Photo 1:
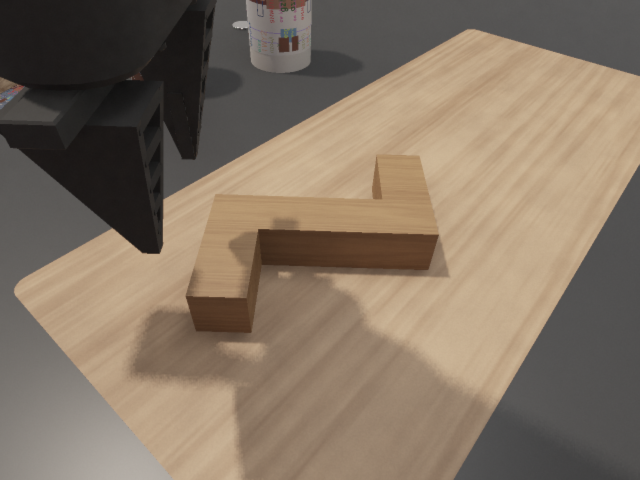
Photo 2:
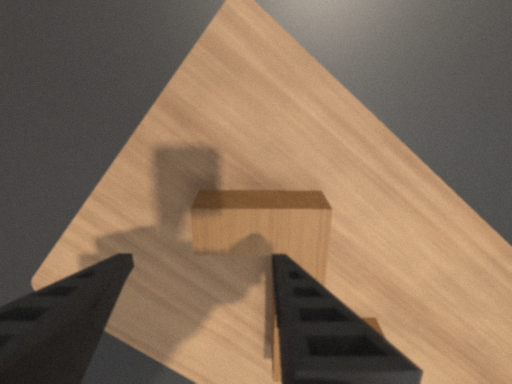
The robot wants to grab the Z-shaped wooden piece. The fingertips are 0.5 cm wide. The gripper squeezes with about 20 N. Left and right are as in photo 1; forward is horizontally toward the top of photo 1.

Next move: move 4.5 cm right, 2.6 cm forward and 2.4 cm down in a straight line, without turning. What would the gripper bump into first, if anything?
Nothing
